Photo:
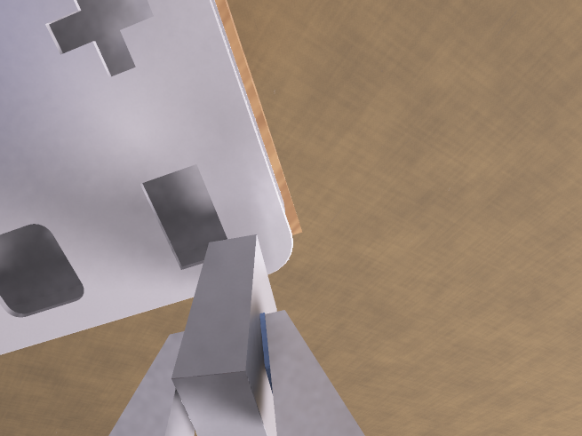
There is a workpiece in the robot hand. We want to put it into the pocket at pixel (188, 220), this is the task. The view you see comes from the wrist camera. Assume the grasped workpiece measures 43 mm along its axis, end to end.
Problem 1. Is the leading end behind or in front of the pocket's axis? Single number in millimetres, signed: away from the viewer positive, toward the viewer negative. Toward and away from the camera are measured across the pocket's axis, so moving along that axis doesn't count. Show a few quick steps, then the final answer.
Leading end at (244, 276), pocket at (188, 220)
Gap along the axis ≈ 10.7 mm
Pushed straight in, it lands at (244, 257)
Its miss has a component of 30.3 px away from the viewer
Scale that way ≈ 2.97 px/mm
Offset = 30.3 / 2.97 = 10.2 mm
So: 10.2
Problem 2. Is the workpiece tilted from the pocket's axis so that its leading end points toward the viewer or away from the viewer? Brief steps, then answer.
If it were straight, the workpiece would be seen about 33° from end-on
It's seen about 38° from end-on
Its back end leans 38 - 33 = 5° away from the viewer, so its leading end points toward the viewer
So: Toward
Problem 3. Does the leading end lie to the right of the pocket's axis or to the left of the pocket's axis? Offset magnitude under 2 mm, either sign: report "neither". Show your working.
Leading end at (244, 276), pocket at (188, 220)
Gap along the axis ≈ 10.7 mm
Pushed straight in, it lands at (244, 257)
Its miss has a component of 59.9 px to the right
Scale that way ≈ 3.35 px/mm
Offset = 59.9 / 3.35 = 17.9 mm
So: Right
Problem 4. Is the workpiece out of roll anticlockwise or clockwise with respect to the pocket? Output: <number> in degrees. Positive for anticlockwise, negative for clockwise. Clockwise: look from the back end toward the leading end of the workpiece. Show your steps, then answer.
Across its leading end, its midline runs from (221, 280) to (267, 273)
Matched to the pocket, that would run from (222, 282) to (266, 271)
So it's rolled about 6° clockwise
So: -6
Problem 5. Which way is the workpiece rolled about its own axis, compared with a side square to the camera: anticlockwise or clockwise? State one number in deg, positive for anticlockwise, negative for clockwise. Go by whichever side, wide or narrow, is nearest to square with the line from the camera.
19
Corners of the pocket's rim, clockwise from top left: (139, 183), (196, 164), (233, 253), (181, 270)
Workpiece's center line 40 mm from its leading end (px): (229, 407)
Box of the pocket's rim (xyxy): [139, 164, 233, 270]
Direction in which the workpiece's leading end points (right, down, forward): [0.09, -0.45, 0.89]
